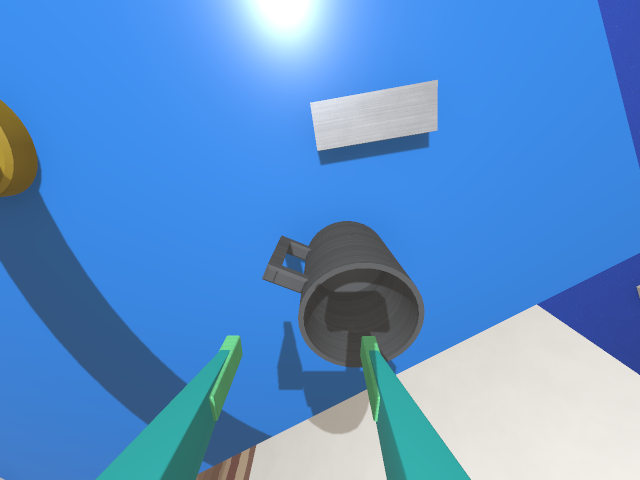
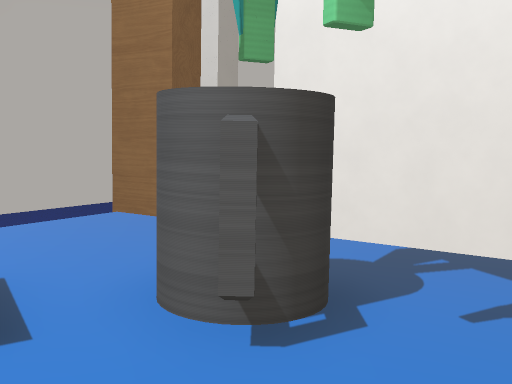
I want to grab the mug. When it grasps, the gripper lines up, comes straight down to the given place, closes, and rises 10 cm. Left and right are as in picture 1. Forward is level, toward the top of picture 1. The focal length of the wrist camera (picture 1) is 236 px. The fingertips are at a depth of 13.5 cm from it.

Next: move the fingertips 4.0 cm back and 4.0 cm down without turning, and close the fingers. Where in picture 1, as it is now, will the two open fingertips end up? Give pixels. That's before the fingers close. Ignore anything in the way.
[263, 346] and [349, 346]

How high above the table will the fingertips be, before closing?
6.8 cm

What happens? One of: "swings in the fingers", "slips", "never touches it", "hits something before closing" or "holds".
hits something before closing

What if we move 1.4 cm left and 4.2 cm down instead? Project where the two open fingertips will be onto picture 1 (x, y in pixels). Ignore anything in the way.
[240, 302] and [332, 302]

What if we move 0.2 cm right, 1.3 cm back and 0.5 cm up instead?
[245, 369] and [364, 369]
